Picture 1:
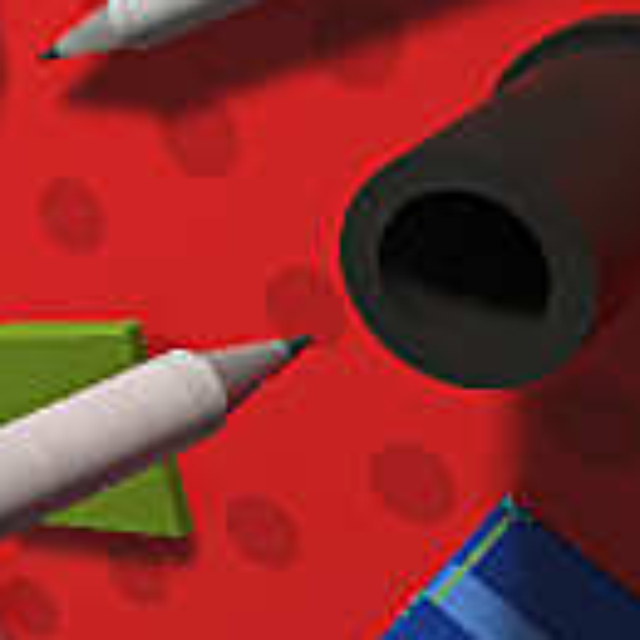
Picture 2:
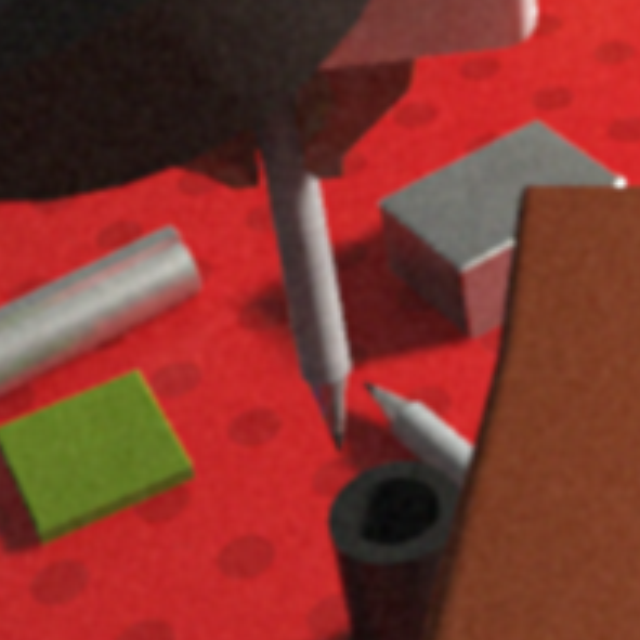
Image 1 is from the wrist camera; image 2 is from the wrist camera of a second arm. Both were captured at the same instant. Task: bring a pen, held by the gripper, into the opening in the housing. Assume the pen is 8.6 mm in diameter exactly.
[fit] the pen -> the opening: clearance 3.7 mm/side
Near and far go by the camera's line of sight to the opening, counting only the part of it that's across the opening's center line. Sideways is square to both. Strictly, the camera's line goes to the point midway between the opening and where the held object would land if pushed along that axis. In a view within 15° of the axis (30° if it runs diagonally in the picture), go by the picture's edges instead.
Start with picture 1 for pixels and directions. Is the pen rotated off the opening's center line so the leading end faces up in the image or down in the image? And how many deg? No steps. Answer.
down, 8°
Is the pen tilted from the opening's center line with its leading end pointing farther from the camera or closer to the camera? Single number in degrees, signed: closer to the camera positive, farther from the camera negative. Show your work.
If it were straight, the pen would be seen about 38° from end-on
It's seen about 44° from end-on
Its back end leans 44 - 38 = 6° farther from the camera, so its leading end points closer to the camera
Answer: 6
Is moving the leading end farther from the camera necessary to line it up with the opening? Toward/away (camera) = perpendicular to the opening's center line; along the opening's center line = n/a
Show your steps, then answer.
Picture 1: leading end at (308, 339), opening at (461, 271)
Picture 2: leading end at (339, 449), opening at (394, 510)
Let g be the gap along the axis, d the offset away from picture 1's camera, and s the offset downward in picture 1
s ≈ -3.6 mm
In picture 1 it looks 14.3 mm out along the axis: 0.54 g + 0.84 d + 0.02 s = 14.3
In picture 2 it looks -7.6 mm across the axis (right is positive): -0.76 d - 0.65 s = -7.6
Solving: g = 6.3 mm, d = 13.1 mm
Answer: no
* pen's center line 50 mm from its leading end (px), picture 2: (294, 199)
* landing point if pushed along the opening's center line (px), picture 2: (344, 475)
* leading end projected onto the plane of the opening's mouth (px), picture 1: (341, 314)
